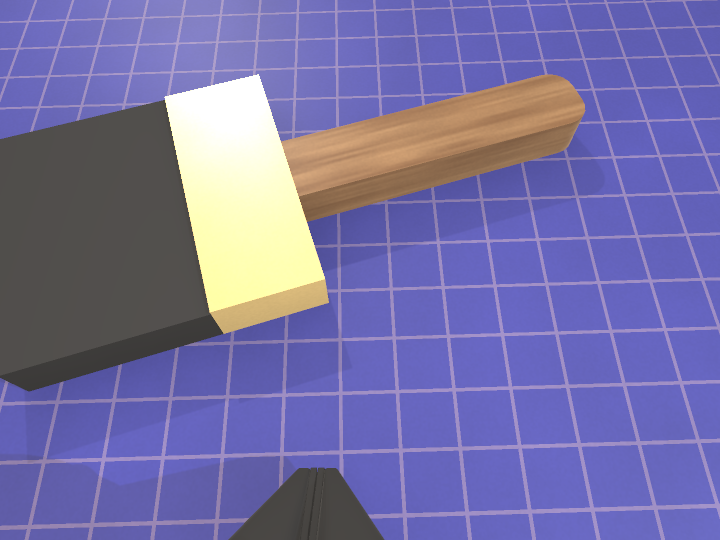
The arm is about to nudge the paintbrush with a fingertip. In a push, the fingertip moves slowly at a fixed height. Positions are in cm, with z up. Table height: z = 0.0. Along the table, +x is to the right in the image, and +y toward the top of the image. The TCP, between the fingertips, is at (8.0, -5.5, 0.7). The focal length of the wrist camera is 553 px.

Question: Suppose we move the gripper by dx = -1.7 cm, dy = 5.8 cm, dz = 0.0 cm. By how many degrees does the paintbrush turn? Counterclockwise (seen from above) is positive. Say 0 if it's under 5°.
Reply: 0

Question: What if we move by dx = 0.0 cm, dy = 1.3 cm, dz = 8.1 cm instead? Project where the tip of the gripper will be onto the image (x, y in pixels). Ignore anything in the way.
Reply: (239, 191)

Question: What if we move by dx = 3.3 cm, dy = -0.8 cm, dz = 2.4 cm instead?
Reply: (520, 522)

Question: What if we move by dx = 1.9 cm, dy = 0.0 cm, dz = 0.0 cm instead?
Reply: (415, 484)
